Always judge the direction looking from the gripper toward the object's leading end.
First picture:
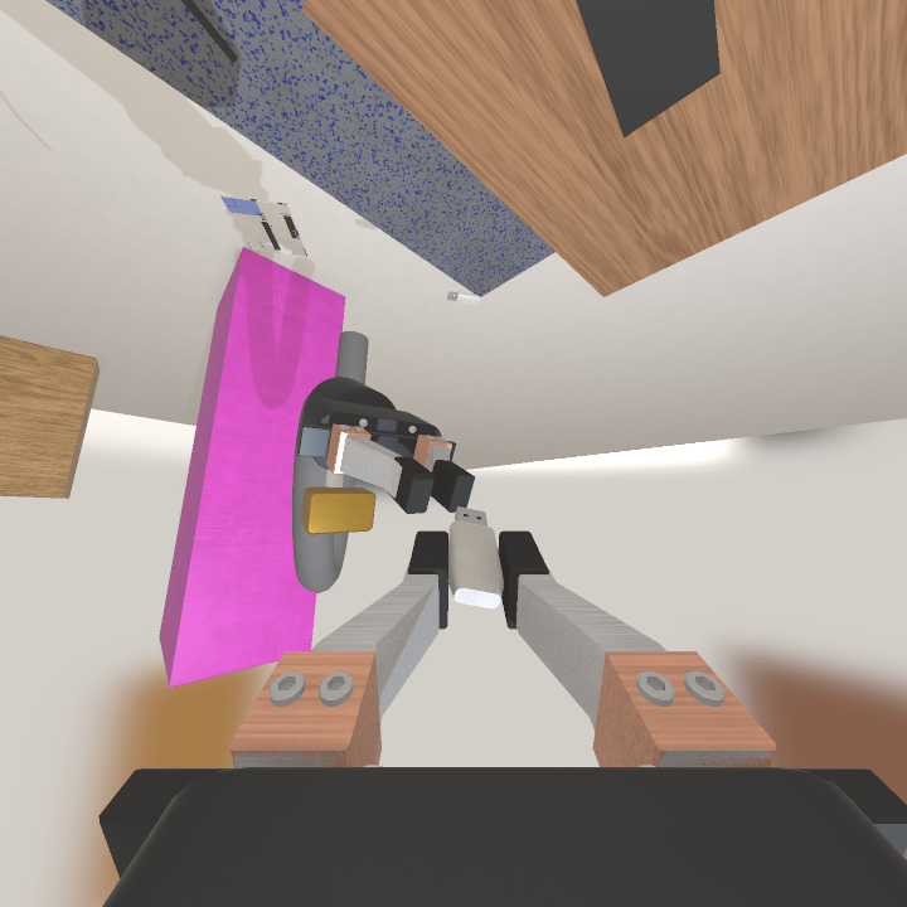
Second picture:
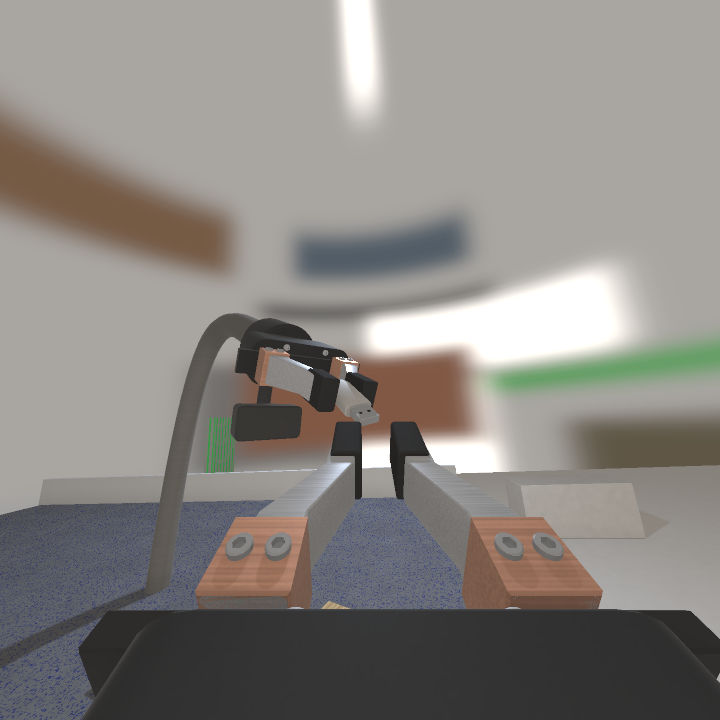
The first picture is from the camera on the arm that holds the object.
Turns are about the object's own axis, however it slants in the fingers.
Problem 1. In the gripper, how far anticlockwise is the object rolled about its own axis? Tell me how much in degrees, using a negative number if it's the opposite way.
-13.5
